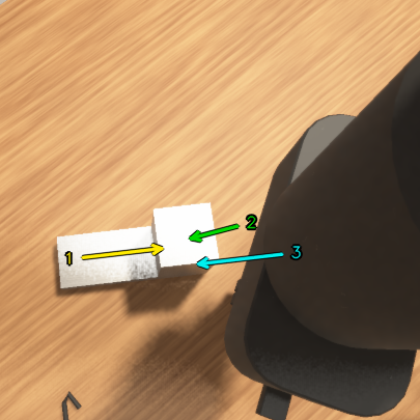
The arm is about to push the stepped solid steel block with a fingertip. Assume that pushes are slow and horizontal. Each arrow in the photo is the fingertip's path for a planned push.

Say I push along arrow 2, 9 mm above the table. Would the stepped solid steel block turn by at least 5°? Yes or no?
No
